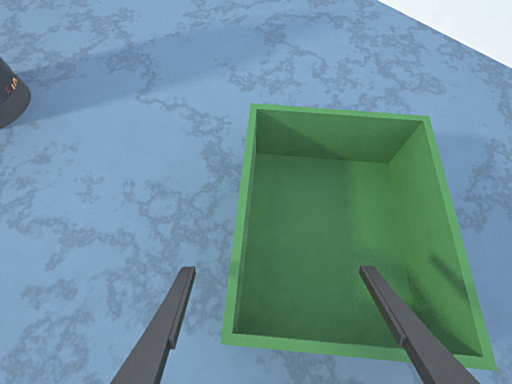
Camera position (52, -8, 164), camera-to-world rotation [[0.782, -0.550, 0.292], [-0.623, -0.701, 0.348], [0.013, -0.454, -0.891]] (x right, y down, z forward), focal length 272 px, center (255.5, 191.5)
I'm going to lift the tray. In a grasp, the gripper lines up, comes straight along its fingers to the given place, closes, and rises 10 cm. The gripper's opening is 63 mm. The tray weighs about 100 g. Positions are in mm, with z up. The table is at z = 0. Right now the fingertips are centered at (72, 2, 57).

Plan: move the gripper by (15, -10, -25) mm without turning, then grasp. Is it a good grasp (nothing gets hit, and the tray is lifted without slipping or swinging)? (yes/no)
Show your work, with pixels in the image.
Open fingertips: (244, 277) and (377, 276)
Their height above the table: 32 mm
Way in: a finger hits the tray at (232, 325).
Answer: no

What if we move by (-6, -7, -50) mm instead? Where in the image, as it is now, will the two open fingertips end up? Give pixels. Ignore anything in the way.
(210, 305) and (328, 304)

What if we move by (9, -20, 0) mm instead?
(246, 296) and (415, 295)

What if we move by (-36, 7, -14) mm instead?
(117, 320) and (275, 318)

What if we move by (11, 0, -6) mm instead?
(220, 256) and (371, 255)

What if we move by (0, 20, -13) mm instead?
(176, 240) and (315, 239)

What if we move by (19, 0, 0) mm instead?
(235, 240) and (389, 239)
